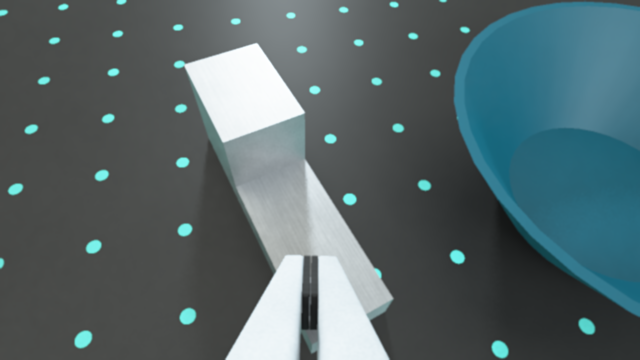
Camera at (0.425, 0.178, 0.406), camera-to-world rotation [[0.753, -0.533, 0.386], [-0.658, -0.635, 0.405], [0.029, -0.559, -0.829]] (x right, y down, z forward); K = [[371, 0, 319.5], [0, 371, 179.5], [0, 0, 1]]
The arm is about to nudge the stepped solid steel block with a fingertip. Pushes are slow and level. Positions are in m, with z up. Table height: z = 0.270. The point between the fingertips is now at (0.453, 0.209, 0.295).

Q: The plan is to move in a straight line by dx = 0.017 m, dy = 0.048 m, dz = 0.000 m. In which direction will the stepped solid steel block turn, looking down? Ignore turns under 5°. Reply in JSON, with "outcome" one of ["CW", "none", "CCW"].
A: {"outcome": "none"}
